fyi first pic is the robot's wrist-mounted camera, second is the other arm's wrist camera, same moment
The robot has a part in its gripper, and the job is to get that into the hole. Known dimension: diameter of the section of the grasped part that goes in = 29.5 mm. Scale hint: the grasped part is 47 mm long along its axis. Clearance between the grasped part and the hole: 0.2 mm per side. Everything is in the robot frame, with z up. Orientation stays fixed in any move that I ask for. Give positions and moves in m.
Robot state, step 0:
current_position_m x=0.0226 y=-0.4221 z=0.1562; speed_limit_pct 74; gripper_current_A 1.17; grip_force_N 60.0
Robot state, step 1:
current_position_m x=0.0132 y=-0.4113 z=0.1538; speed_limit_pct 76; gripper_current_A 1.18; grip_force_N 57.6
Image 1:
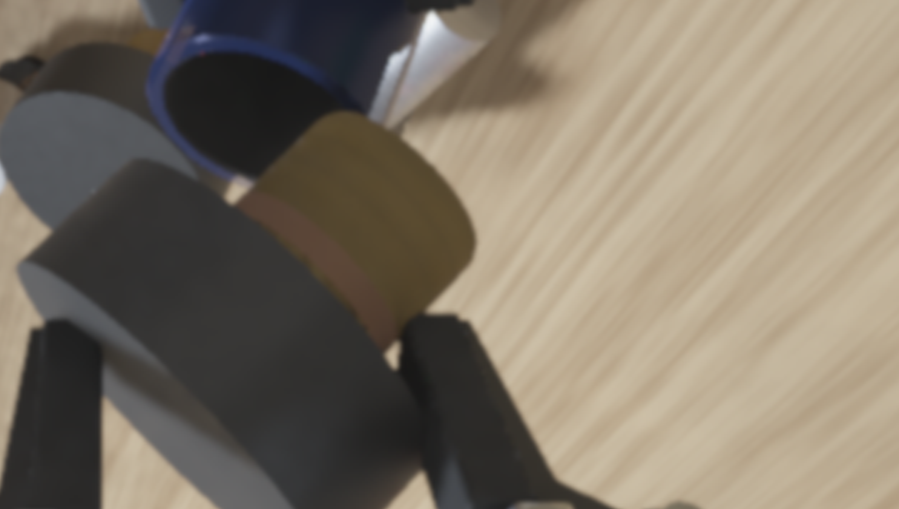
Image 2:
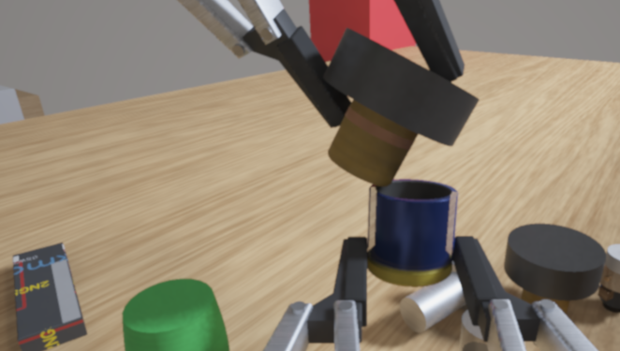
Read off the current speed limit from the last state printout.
76%
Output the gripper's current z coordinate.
0.1538
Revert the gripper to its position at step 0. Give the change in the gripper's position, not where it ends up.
x=0.0094 y=-0.0108 z=0.0024
